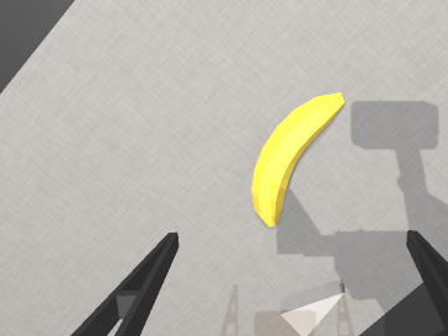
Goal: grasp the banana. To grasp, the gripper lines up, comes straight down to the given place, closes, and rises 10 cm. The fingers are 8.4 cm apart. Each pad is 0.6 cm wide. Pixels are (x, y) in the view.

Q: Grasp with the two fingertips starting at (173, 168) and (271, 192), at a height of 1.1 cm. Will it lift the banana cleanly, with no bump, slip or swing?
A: No
